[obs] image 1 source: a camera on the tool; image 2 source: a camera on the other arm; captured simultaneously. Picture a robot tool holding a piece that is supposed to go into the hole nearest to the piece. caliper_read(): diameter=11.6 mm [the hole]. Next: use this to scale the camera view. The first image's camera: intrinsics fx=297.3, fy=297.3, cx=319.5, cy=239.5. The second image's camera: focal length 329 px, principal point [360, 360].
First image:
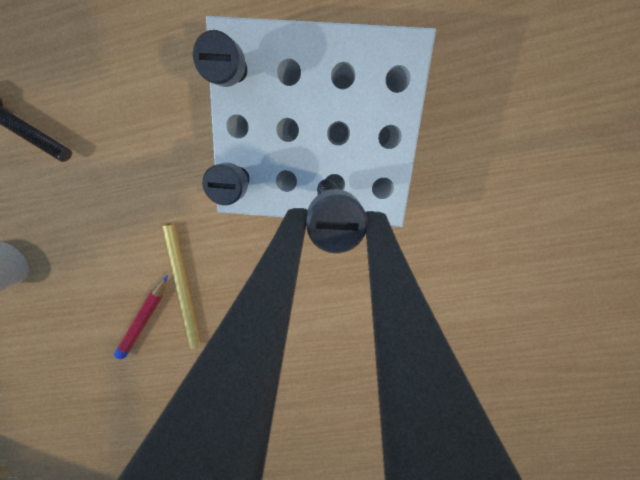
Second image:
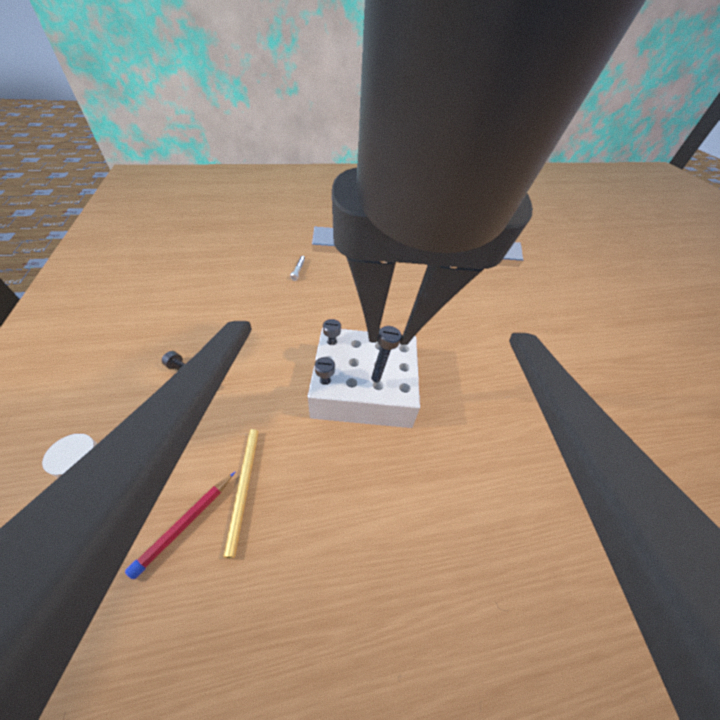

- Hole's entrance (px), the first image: [334, 184]
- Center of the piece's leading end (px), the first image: [326, 188]
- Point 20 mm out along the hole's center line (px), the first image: [333, 192]
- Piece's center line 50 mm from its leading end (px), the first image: [334, 215]
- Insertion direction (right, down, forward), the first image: [0.06, -0.35, 0.94]
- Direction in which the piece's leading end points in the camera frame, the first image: [-0.03, -0.35, 0.94]
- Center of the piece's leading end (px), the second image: [375, 378]
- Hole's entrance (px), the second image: [378, 385]
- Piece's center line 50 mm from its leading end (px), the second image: [387, 342]
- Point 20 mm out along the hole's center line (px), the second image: [380, 372]
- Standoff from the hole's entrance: 10 mm
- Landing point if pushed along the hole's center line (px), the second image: [374, 385]
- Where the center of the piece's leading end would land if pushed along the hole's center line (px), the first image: [327, 184]
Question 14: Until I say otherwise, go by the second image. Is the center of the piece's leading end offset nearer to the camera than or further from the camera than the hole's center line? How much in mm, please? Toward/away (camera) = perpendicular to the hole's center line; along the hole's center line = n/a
Nearer, 1 mm
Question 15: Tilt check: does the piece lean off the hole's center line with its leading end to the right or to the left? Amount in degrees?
Left, 5°
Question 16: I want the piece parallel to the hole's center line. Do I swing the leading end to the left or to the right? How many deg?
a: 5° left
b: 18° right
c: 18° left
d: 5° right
d
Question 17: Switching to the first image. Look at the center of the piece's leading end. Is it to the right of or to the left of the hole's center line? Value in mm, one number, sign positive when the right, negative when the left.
-4
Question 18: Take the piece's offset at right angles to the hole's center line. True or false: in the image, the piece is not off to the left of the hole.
False
